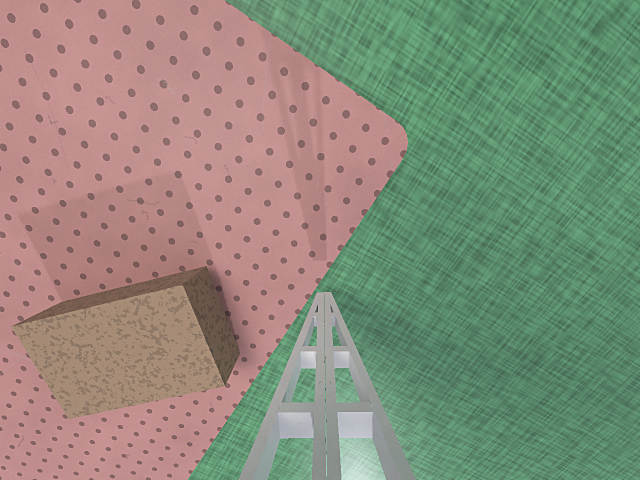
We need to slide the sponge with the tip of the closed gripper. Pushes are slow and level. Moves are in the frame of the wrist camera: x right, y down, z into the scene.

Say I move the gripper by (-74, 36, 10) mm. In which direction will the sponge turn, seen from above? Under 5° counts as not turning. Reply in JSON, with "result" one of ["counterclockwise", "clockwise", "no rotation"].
{"result": "clockwise"}

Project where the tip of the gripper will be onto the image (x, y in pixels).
(196, 353)

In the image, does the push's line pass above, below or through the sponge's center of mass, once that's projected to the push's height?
Below it
